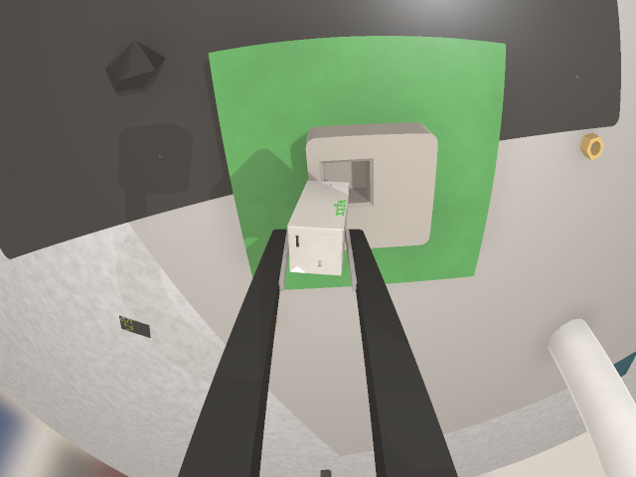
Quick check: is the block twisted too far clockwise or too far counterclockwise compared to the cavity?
clockwise
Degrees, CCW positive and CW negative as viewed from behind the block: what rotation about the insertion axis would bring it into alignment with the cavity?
4°
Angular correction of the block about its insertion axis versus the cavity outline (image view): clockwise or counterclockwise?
counterclockwise
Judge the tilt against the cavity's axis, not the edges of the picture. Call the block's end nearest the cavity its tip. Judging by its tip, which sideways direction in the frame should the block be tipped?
Left
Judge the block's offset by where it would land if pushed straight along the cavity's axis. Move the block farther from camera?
No
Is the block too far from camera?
Yes
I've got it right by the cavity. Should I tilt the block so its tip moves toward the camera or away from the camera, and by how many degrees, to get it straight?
Tip toward the camera, 4°
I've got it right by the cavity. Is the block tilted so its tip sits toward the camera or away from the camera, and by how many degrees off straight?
Tip away from the camera, 4°
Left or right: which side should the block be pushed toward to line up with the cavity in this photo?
right
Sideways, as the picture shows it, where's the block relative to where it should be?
Too far left
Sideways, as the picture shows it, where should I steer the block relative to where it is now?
Further right
